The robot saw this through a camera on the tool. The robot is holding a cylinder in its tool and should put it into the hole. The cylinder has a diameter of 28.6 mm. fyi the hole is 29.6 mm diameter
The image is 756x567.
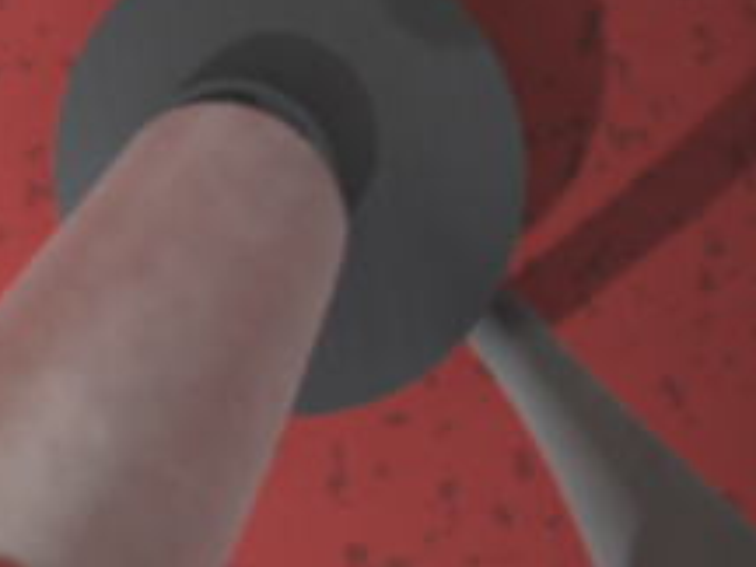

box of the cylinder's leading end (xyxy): [133, 113, 331, 305]
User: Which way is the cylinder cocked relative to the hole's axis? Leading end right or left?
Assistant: right
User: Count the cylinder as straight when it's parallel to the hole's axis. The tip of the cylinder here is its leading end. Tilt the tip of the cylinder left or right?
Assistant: Left
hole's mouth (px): (232, 187)
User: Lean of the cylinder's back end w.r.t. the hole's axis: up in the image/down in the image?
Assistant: down
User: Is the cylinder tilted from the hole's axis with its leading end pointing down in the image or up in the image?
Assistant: up
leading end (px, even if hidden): (230, 213)
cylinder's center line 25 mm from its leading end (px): (169, 321)
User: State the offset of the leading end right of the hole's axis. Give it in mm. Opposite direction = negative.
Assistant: 0.1
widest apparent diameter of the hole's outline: 195 px
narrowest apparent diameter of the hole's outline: 186 px
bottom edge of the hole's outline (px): (222, 282)
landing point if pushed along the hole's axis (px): (234, 174)
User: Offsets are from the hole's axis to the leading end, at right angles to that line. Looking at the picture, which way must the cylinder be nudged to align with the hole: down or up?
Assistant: Down
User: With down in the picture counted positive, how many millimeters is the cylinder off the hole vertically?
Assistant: -2.0 mm
